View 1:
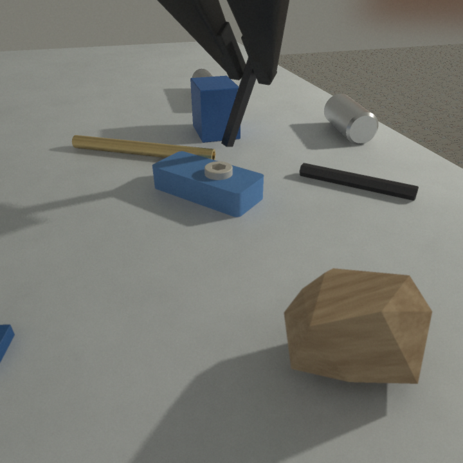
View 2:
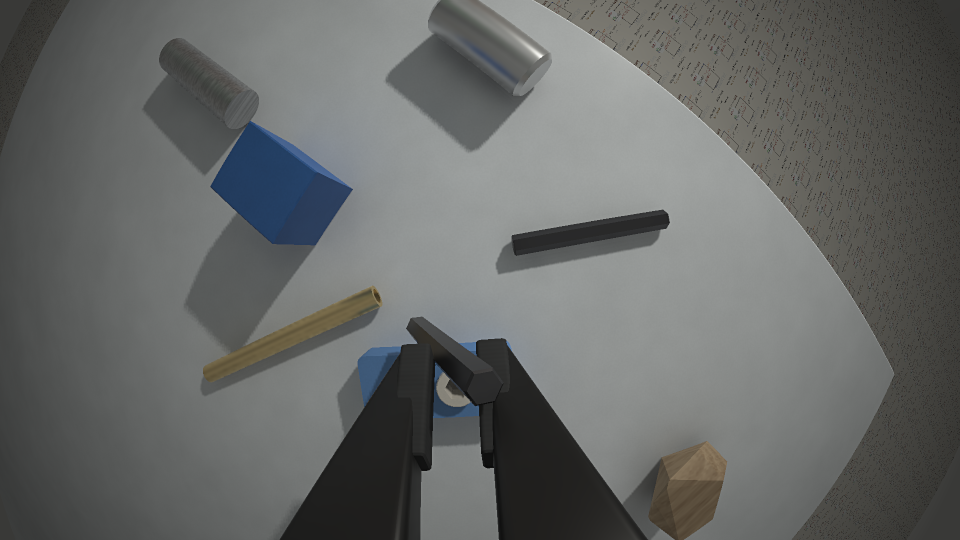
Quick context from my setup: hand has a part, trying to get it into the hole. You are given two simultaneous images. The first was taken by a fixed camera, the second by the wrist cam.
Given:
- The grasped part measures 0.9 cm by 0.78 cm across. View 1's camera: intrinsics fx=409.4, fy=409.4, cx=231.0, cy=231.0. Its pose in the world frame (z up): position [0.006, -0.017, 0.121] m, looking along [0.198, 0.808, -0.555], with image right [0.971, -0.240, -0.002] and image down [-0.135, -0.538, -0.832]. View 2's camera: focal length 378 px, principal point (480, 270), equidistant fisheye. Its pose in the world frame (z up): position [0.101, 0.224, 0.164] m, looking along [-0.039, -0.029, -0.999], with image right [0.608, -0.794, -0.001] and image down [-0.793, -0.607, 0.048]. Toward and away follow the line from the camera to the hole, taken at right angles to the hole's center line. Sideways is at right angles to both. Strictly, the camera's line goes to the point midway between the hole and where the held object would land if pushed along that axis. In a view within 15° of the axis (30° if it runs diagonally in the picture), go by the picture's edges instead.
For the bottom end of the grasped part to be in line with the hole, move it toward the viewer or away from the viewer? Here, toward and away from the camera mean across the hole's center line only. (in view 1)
toward
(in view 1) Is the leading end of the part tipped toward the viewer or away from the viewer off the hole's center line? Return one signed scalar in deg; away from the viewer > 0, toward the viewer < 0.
13
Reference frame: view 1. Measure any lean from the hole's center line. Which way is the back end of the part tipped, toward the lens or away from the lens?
Toward the lens
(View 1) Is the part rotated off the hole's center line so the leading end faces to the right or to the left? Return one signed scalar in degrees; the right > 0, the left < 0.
-16
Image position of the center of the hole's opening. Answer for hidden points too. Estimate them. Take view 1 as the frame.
(218, 166)
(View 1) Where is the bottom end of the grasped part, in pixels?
(227, 143)
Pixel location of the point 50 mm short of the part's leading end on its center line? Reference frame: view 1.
(251, 70)
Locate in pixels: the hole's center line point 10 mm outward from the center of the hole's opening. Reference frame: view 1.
(218, 150)
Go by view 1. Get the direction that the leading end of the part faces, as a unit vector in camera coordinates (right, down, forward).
[-0.28, 0.67, 0.69]
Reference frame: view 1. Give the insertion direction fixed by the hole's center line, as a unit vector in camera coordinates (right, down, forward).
[0.00, 0.83, 0.56]
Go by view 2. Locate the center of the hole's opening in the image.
(456, 389)
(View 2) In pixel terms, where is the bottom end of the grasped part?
(417, 326)
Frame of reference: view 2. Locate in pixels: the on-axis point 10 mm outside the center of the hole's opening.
(454, 398)
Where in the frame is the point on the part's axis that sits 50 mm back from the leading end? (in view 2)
(453, 360)
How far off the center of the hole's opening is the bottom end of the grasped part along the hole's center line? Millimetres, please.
2.5 mm
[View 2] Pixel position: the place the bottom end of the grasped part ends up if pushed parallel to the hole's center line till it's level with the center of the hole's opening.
(418, 325)
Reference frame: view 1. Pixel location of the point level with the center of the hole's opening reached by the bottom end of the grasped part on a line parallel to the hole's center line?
(227, 147)
